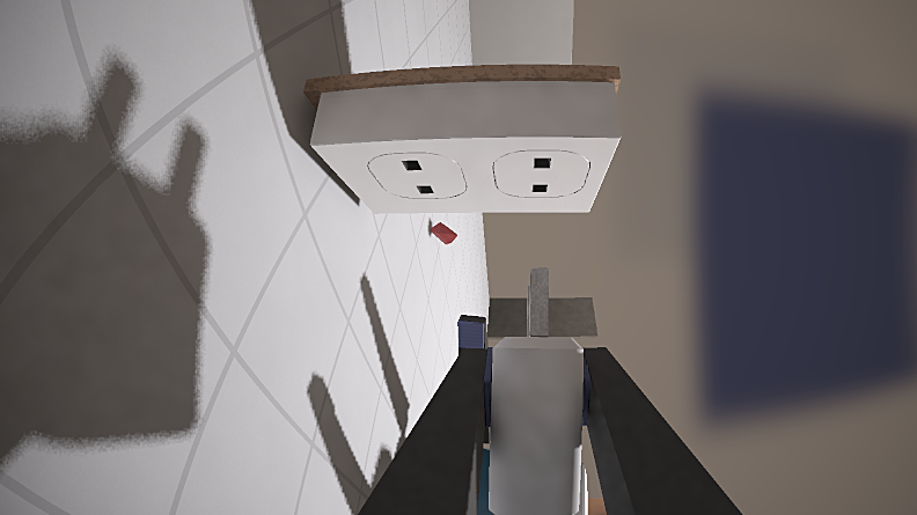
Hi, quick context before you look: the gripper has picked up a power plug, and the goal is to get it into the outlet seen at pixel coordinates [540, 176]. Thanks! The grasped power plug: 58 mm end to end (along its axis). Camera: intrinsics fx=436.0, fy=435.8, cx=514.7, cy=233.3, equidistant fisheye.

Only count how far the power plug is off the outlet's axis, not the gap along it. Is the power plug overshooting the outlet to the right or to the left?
left

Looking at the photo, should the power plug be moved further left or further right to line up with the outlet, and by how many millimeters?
Further right, 2 mm

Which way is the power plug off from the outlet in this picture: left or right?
left

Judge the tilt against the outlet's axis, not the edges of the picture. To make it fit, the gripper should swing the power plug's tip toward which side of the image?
Left

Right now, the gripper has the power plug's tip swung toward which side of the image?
Right

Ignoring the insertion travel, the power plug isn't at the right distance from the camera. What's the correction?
Move it farther from the camera.

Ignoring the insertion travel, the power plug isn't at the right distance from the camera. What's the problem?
It's too close to the camera.

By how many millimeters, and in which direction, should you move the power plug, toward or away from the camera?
31 mm away from the camera
